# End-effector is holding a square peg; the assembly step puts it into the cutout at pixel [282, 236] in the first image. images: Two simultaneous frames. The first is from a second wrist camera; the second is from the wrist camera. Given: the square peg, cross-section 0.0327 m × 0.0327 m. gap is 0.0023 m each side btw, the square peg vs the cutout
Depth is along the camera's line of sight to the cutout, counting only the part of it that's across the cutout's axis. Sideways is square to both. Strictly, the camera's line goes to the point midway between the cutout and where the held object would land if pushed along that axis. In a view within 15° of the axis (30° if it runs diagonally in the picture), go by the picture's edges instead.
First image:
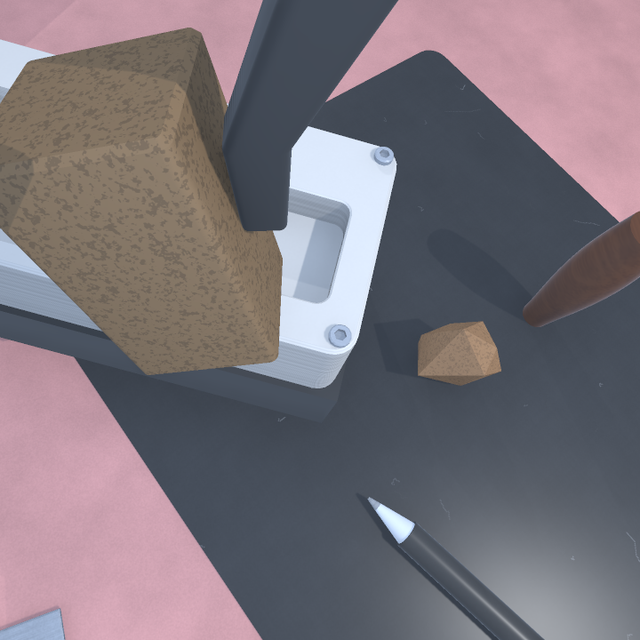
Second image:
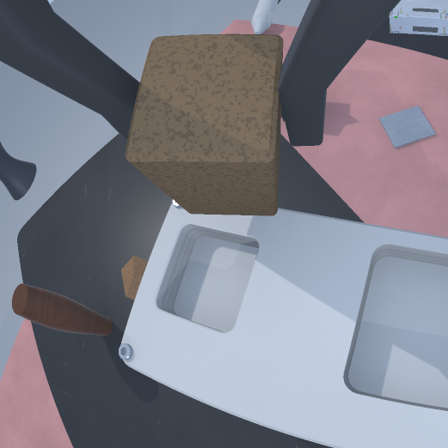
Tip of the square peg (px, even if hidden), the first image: (218, 313)
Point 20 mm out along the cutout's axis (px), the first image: (285, 197)
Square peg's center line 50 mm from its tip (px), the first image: (112, 139)
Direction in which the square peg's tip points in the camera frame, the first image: [0.18, 0.56, 0.81]
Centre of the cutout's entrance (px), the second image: (203, 274)
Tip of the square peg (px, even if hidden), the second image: (234, 171)
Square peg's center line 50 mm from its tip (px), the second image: (210, 106)
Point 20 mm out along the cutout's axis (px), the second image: (176, 257)
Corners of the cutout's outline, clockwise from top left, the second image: (183, 221), (261, 239), (230, 335), (152, 306)
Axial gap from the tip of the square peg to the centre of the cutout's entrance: 17.0 mm
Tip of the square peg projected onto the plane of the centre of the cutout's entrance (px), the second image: (250, 193)
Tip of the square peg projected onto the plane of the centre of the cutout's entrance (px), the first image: (222, 336)
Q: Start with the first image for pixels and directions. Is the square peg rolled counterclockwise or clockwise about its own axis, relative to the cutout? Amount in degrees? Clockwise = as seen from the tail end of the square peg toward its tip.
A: Counterclockwise, 15°
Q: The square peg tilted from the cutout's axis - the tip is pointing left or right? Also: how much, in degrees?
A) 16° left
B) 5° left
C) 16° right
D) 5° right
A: C
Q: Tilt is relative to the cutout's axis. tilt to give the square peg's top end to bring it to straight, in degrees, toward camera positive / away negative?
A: +15°
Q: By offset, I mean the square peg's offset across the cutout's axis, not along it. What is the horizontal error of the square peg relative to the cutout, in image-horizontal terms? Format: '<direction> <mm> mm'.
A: left 18.0 mm
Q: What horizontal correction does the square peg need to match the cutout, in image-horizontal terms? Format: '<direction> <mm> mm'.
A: right 18.0 mm
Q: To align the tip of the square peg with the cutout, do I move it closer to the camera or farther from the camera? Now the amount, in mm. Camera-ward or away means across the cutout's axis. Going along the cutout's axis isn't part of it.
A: Farther, 32.5 mm
